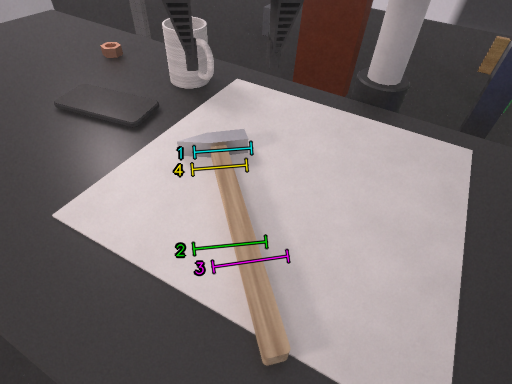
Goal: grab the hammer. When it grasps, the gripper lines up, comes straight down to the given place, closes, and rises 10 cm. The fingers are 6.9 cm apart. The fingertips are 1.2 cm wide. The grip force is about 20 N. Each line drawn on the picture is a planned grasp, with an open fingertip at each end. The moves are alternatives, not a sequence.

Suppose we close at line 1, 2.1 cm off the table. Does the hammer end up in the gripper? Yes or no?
No

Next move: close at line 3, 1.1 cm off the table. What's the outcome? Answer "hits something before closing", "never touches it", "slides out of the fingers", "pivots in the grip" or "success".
pivots in the grip
